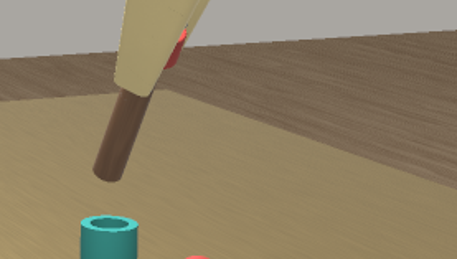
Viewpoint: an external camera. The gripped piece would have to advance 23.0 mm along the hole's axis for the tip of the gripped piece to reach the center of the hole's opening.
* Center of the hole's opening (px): (109,223)
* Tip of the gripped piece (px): (107,172)
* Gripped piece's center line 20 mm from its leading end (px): (119,137)
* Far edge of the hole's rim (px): (109,218)
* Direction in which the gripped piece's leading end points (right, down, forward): [-0.19, 0.78, 0.59]
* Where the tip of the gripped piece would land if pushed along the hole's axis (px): (106,222)
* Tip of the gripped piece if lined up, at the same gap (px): (110,172)
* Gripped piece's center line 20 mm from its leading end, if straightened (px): (108,127)

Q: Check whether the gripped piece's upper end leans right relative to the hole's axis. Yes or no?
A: Yes

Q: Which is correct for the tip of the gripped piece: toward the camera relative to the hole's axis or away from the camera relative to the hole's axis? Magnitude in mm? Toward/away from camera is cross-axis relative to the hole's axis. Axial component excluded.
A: Can't tell exactly from this view: somewhere between 5 mm toward and 7 mm away. A closer look or another angle would help.

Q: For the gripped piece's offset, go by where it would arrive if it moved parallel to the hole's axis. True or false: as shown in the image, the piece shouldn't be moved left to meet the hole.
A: True

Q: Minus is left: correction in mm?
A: 1 mm

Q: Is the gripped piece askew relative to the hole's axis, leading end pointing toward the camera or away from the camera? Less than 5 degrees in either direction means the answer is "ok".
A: Away
